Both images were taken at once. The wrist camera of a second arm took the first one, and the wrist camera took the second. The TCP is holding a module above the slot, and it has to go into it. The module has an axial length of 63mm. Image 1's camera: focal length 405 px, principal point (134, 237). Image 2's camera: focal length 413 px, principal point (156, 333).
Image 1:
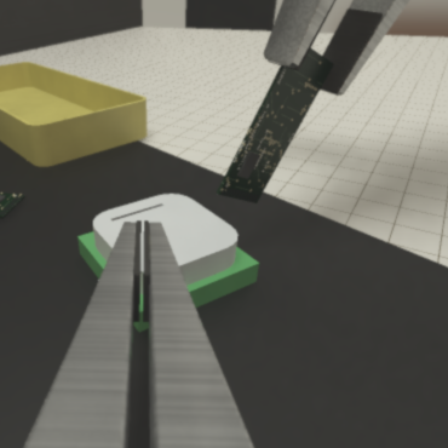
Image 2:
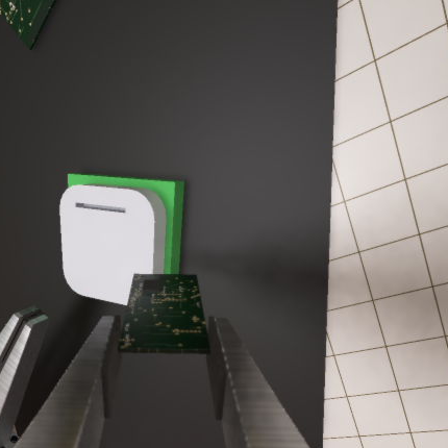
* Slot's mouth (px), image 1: (137, 211)
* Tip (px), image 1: (237, 198)
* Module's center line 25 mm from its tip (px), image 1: (265, 145)
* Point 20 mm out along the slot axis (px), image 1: (136, 171)
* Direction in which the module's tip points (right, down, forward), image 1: [-0.38, 0.85, 0.37]
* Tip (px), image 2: (165, 275)
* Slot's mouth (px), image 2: (99, 207)
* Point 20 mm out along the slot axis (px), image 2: (71, 212)
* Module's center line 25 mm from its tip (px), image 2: (164, 298)
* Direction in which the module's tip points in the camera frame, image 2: [0.02, -0.46, 0.89]
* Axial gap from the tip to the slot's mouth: 6.7 mm
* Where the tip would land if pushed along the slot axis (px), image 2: (172, 272)
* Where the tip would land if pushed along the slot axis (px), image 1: (235, 211)
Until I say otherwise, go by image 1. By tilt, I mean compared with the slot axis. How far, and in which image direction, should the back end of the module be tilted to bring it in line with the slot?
23° to the left
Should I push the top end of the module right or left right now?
Left
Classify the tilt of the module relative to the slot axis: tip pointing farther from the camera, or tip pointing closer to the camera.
Closer
